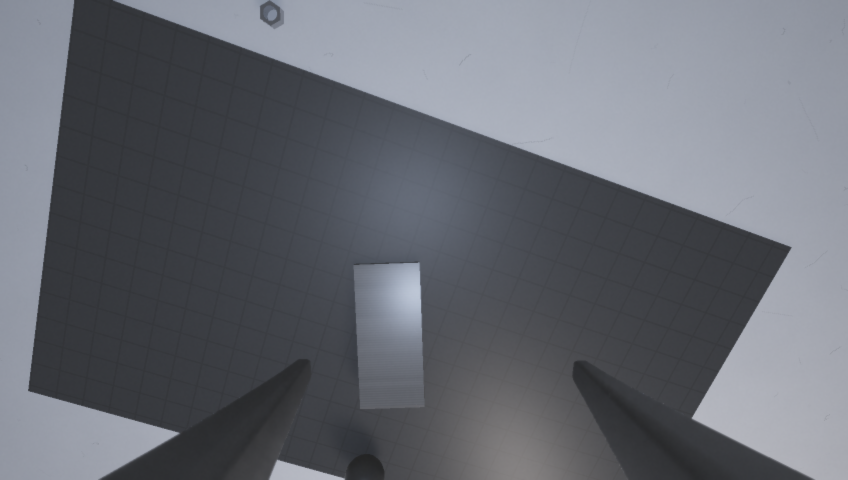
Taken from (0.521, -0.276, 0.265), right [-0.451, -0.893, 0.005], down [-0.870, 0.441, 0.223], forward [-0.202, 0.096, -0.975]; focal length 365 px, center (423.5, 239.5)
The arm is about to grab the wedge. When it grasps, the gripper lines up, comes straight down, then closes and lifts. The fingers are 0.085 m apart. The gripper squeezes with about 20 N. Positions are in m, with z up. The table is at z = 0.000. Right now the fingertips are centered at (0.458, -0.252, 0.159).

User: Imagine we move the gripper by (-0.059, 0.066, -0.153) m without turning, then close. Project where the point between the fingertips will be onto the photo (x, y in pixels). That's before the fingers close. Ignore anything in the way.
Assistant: (388, 352)

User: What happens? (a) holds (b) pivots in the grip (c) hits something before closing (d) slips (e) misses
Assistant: a

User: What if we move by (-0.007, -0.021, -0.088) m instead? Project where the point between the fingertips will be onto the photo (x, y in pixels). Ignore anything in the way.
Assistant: (473, 274)

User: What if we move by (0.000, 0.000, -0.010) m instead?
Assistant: (439, 352)

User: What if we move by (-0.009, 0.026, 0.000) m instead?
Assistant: (385, 421)

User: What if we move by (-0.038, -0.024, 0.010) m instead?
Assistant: (567, 452)
